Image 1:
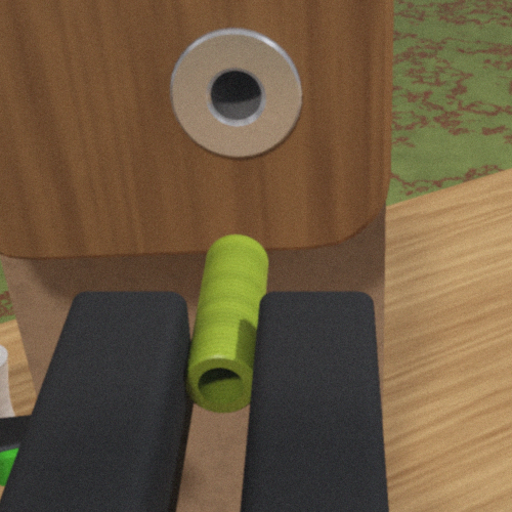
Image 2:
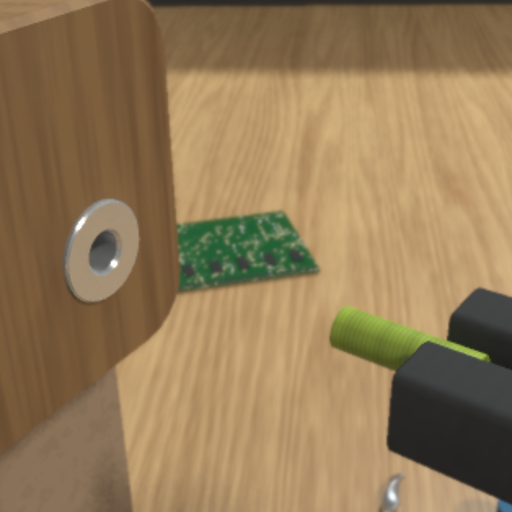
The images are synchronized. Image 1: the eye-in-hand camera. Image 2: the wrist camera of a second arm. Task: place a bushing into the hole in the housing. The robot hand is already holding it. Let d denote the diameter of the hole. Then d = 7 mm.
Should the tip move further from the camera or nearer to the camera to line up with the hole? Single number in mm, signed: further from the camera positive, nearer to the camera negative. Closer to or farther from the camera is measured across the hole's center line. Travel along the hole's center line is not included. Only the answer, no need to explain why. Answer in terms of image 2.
-1.3
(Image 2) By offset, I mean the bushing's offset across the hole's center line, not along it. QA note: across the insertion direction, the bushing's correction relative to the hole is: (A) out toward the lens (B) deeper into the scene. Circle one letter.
A
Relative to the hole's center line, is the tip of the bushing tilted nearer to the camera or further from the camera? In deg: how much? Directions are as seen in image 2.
further, 2°
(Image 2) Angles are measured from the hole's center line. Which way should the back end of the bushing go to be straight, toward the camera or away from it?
Away from the camera, by 2°.
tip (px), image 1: (237, 262)
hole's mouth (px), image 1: (236, 97)
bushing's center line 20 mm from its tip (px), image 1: (221, 381)
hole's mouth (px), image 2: (105, 252)
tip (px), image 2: (341, 327)
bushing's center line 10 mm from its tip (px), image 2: (405, 350)
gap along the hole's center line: 43.8 mm
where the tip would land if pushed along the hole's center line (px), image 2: (112, 247)
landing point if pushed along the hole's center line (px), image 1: (248, 96)
